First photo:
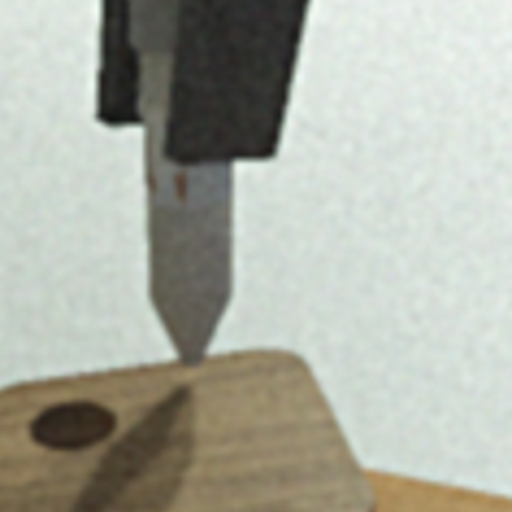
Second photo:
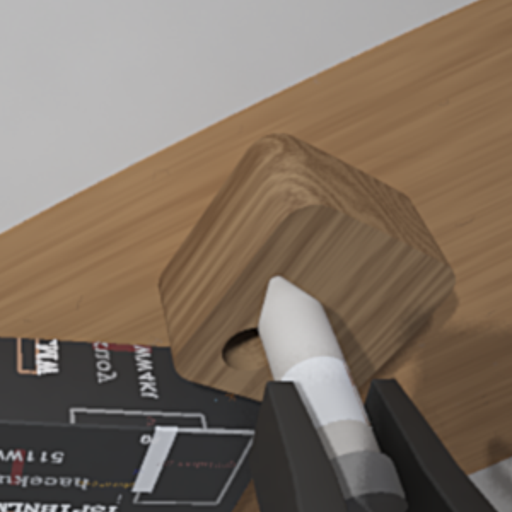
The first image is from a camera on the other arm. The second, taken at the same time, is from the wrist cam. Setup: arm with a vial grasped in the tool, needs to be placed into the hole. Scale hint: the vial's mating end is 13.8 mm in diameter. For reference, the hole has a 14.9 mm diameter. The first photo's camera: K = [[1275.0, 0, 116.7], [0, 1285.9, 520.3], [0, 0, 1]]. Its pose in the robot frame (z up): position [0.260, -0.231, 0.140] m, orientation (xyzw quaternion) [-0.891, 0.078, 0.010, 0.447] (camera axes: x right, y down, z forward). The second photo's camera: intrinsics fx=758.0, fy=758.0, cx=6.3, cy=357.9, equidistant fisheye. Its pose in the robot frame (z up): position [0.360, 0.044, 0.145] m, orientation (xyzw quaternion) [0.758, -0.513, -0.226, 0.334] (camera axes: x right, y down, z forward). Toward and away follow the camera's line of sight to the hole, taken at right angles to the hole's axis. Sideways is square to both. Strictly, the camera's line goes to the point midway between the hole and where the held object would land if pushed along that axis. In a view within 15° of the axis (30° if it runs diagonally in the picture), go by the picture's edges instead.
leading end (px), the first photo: (191,363)
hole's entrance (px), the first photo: (72,425)
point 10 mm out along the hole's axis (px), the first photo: (65,371)
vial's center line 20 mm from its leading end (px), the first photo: (190,250)
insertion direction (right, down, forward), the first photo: [0.09, 0.80, 0.60]
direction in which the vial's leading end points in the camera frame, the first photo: [0.04, 0.83, 0.56]
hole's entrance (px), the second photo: (252,349)
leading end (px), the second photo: (276,283)
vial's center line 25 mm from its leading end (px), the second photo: (308,366)
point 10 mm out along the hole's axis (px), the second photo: (261,382)
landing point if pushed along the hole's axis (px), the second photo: (273,274)
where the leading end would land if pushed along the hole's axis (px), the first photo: (192,377)
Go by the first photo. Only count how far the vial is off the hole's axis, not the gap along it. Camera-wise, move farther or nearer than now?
Nearer
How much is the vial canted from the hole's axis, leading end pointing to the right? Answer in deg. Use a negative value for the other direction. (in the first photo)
-3
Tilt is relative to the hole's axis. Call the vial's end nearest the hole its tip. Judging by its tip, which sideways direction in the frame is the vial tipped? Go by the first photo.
Left
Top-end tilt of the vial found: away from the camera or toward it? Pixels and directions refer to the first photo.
The top end is tilted 3° away from the camera.
